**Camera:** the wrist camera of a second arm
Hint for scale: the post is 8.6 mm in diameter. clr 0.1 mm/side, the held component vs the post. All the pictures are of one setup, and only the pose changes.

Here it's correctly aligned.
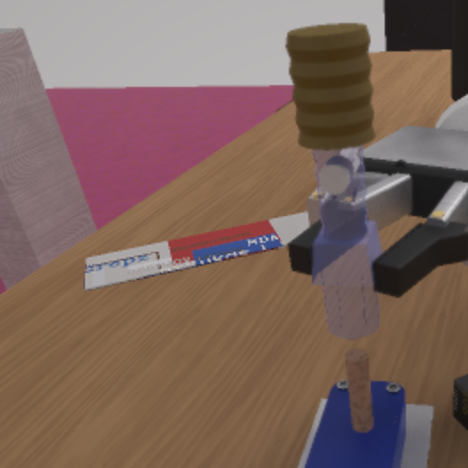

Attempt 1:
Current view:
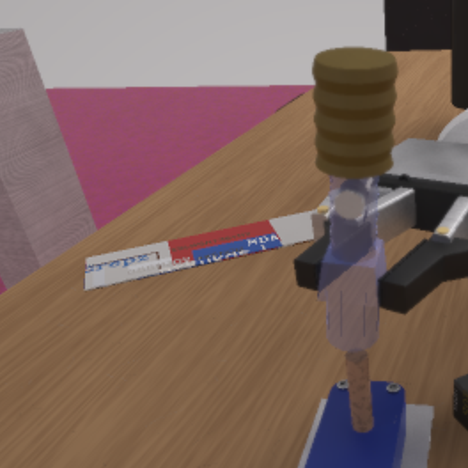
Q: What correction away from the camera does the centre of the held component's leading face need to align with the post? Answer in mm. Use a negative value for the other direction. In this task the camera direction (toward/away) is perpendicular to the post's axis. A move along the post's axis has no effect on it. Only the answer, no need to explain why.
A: -1
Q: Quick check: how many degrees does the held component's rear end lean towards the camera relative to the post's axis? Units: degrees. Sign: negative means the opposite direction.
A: 5
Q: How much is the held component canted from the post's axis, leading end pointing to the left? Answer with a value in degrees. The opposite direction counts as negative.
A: 5
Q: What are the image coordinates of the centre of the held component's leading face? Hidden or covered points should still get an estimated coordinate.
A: [352, 335]
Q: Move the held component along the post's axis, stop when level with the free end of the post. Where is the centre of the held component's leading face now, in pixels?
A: [354, 353]

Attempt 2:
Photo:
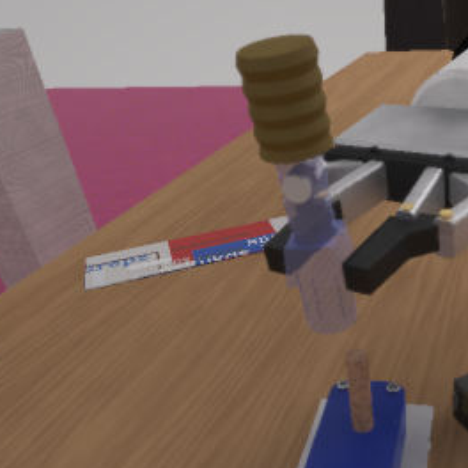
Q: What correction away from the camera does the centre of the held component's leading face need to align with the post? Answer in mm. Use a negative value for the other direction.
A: -9
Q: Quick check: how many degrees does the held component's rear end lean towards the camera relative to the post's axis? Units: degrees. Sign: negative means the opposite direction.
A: 5
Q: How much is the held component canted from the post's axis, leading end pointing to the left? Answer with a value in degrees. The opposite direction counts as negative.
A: -4
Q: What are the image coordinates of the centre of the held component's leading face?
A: [332, 318]
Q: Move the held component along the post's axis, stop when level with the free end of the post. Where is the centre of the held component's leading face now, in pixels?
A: [335, 343]

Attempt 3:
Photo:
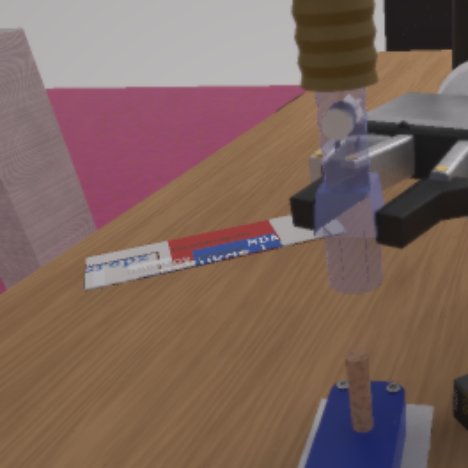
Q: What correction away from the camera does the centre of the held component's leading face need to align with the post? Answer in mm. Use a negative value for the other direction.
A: -8
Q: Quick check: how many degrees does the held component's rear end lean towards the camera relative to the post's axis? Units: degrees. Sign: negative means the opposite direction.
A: 0
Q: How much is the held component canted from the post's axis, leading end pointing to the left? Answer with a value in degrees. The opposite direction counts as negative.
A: 0
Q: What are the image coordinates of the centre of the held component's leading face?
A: [356, 281]
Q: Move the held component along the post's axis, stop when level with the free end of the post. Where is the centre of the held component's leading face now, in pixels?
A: [361, 343]

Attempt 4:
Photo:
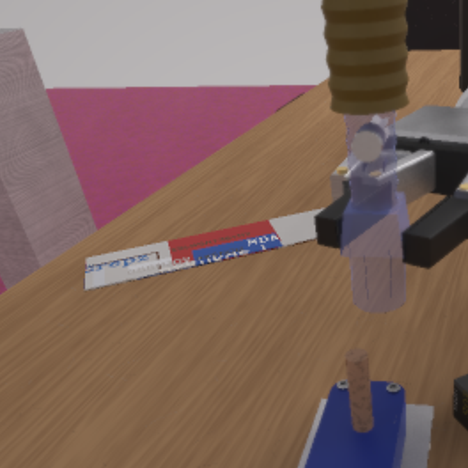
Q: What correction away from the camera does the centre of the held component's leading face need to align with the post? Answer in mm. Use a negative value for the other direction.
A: -3
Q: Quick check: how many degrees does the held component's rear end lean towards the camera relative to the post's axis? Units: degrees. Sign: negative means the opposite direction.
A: 0
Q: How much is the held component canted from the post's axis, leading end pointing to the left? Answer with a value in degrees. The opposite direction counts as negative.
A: 0
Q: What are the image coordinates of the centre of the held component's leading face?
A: [379, 299]
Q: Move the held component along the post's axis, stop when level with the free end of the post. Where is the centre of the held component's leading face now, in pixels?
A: [382, 347]

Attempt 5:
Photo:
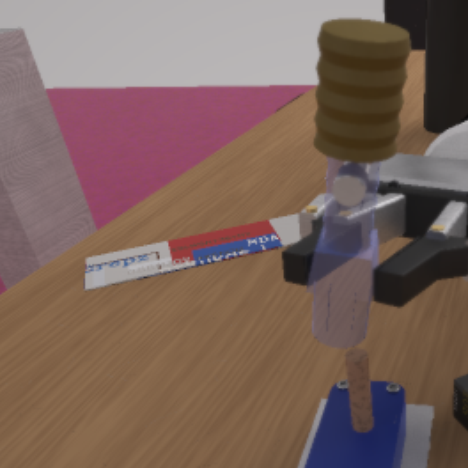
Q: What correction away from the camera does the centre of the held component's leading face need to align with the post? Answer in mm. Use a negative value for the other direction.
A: 7
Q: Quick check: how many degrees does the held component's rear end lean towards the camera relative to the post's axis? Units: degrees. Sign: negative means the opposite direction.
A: 6
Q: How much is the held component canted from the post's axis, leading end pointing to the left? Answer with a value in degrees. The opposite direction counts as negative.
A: 9
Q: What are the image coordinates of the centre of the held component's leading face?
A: [339, 330]
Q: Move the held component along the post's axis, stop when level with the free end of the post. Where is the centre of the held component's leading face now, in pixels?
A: [343, 368]

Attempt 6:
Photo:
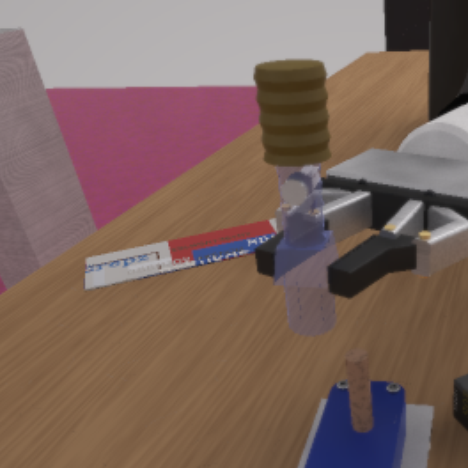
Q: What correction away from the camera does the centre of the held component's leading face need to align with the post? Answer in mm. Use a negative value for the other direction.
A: -21
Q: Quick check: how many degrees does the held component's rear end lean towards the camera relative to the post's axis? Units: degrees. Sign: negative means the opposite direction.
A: -2
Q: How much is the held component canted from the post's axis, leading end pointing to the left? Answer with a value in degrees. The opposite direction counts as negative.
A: 2
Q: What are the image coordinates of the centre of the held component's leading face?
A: [312, 323]
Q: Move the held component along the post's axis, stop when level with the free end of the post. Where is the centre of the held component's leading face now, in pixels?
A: [313, 329]

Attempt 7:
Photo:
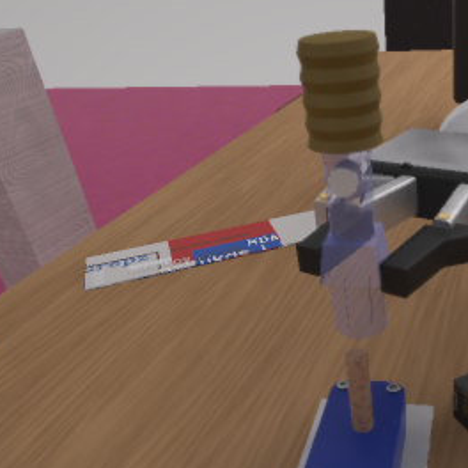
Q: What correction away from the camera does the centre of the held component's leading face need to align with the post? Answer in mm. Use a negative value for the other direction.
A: -3
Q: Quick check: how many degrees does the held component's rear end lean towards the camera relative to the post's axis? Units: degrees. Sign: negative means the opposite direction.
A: 0
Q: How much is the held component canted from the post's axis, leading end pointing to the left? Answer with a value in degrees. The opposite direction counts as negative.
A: 0
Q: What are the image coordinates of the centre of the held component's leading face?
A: [360, 324]
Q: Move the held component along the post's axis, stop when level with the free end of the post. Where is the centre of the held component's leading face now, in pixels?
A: [362, 350]
